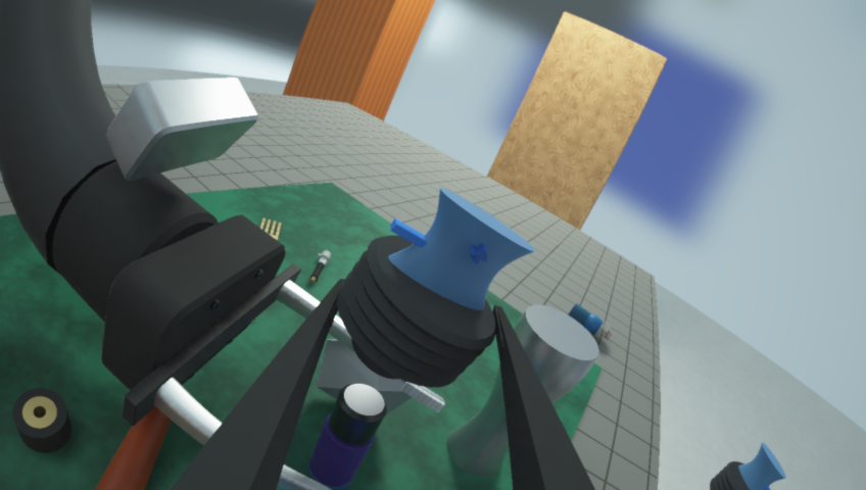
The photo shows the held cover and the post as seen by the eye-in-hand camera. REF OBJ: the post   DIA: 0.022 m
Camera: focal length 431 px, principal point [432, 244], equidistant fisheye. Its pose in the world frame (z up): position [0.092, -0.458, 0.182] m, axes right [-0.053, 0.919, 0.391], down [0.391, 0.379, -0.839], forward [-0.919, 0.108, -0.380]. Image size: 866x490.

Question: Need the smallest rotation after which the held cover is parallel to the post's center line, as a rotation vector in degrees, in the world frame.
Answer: [13, 0, 0]
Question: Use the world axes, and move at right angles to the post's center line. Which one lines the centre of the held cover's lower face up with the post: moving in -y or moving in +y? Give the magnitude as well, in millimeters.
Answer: +y, 2.0 mm
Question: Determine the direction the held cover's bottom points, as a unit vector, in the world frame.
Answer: [0.01, -0.22, -0.98]
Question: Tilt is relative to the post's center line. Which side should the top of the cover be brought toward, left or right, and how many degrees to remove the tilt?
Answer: Left, 12°
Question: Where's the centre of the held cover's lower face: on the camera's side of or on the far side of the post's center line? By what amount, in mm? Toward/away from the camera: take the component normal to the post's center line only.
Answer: camera's side, 0.4 mm
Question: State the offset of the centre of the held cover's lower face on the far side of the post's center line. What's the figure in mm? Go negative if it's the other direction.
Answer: -0.4
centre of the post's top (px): [364, 399]
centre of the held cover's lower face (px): [380, 352]
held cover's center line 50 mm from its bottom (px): [459, 259]
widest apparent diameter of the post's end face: 42 px
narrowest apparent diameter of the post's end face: 29 px
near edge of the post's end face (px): [358, 412]
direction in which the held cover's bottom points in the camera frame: [-0.58, 0.74, 0.34]
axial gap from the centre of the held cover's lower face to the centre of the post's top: 27.7 mm
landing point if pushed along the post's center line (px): [359, 397]
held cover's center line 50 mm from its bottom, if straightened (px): [431, 244]
